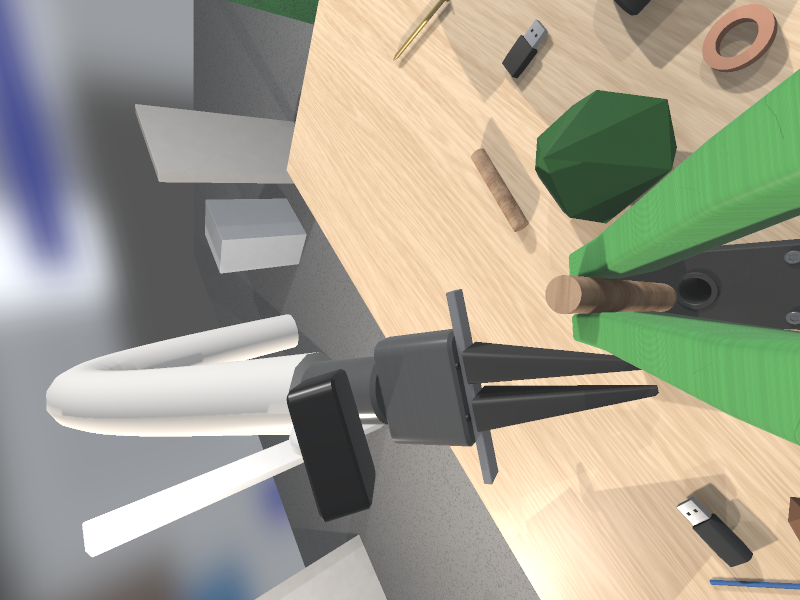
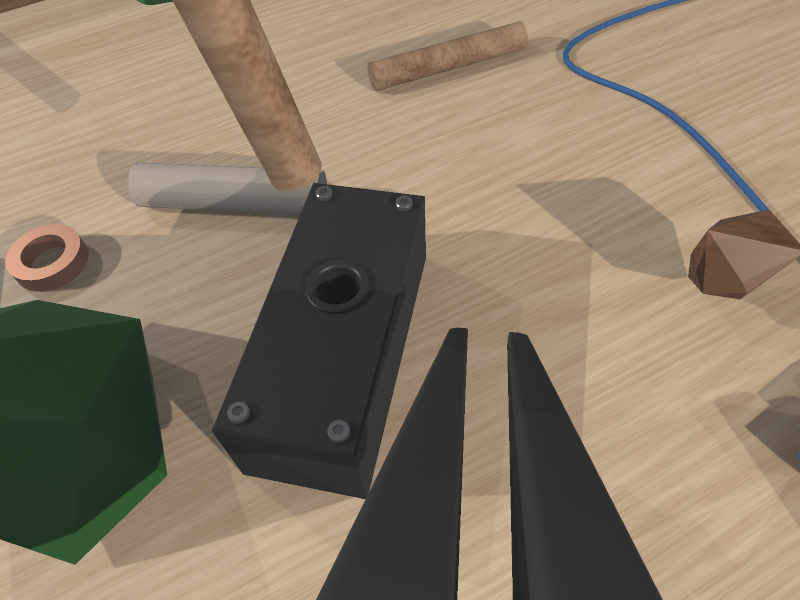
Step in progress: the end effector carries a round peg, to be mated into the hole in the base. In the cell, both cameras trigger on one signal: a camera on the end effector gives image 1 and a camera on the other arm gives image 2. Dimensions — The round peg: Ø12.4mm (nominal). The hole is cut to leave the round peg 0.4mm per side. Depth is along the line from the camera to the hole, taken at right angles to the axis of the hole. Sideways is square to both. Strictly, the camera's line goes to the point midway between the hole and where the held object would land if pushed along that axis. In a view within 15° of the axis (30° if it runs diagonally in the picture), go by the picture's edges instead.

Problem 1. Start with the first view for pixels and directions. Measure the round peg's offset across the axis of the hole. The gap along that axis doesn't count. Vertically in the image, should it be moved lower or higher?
Lower
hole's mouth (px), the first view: (694, 291)
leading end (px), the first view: (659, 297)
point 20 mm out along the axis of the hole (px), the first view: (680, 297)
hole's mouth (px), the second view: (337, 284)
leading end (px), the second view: (296, 171)
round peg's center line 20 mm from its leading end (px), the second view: (261, 100)
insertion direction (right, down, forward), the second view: [0.05, 0.58, 0.82]
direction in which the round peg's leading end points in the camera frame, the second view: [0.23, 0.57, 0.79]
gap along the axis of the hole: 43.1 mm
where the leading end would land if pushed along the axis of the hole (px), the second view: (323, 283)
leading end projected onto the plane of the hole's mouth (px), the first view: (693, 283)
